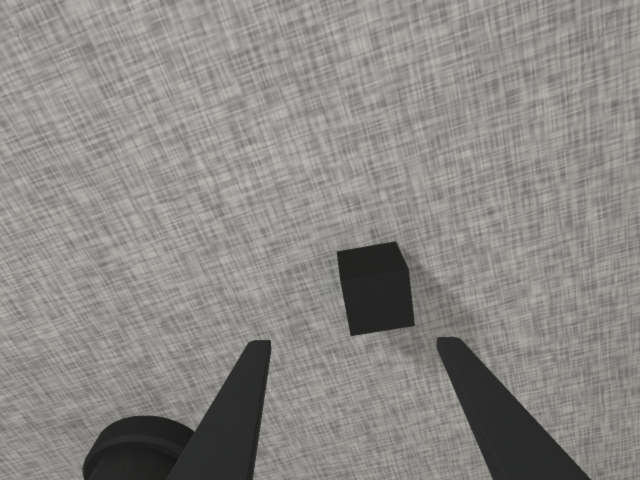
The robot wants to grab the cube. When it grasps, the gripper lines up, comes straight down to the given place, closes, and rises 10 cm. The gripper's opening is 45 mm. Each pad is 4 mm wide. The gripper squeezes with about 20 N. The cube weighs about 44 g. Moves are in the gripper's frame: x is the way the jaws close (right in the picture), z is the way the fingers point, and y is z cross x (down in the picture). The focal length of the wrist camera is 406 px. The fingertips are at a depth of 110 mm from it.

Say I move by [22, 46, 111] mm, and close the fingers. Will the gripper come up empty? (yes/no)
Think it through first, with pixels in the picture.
Open fingertips: [332, 287] and [411, 286]
Their height above the table: 24 mm
Way in: clear.
The fingers overlap it by 12 mm from their tips.
Width at the pads: 37 mm
Once gripped, the pads press on it about 10° from head-on.
Weight: about 44 g
Center of mass: [374, 287], 4 mm horizontally from the middle of where it's gripped
The pads can hold that.
Answer: no

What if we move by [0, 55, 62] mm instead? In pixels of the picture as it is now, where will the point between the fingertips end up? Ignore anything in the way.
[338, 356]

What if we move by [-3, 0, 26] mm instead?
[337, 294]

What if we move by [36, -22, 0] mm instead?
[501, 270]

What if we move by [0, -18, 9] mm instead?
[352, 270]

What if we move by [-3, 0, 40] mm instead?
[336, 274]

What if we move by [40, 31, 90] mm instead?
[414, 281]
